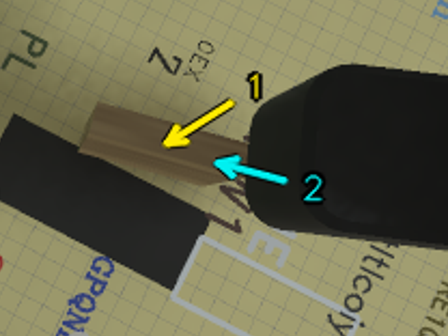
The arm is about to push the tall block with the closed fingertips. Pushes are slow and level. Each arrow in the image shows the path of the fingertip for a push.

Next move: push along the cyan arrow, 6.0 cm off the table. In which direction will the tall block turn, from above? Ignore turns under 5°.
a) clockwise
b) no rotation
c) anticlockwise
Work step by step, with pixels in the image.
The push goes from (284, 180) to (218, 163).
In the image, it goes mostly left.
The center of mass is at (155, 148). Projected to the push's height, it's at (163, 144).
The push's line passes through the center of mass.
Pushing left, through the center of mass, slides it with almost no turn.
Answer: b
